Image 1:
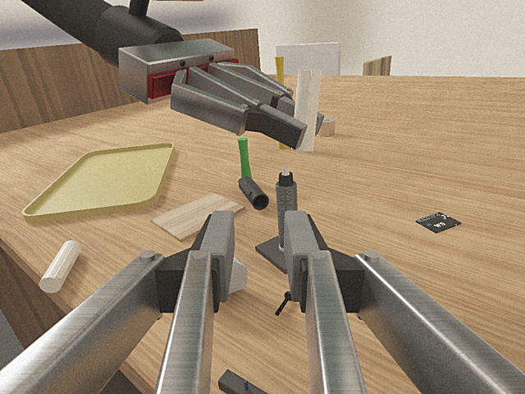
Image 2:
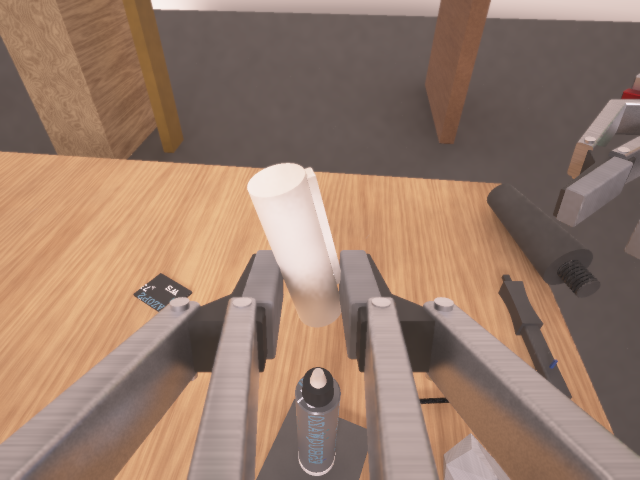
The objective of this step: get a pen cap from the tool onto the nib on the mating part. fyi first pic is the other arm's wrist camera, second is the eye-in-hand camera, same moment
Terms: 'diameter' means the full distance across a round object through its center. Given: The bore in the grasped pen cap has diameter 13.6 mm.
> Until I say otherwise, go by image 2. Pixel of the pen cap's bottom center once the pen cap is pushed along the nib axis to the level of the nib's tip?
(319, 336)
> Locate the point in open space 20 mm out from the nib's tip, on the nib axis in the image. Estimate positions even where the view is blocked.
(319, 339)
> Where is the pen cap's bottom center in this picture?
(320, 309)
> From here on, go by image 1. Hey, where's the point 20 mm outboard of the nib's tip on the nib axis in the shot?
(284, 142)
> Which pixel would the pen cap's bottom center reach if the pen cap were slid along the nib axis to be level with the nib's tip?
(302, 170)
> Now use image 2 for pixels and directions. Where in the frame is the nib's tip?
(318, 372)
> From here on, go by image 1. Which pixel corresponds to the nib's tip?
(285, 167)
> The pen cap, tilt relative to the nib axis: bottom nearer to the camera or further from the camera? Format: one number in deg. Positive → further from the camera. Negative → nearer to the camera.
-11
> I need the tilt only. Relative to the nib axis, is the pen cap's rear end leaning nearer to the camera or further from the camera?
Further
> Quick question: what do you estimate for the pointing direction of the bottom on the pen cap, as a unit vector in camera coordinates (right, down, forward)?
[-0.06, 0.95, 0.29]
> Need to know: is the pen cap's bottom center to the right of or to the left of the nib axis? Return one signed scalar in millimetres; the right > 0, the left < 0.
13.0
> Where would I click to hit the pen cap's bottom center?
(302, 149)
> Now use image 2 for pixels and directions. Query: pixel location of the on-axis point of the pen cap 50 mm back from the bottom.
(280, 193)
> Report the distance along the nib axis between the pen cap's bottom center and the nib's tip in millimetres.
16.3 mm
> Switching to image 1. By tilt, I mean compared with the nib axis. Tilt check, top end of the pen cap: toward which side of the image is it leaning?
Right
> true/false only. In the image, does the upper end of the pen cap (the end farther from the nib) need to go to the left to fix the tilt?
true
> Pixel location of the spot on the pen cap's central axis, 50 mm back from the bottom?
(309, 77)
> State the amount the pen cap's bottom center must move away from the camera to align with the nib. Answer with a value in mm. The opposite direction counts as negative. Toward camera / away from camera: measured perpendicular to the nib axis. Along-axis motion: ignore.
7.7
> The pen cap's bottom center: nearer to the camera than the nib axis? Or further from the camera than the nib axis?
Nearer
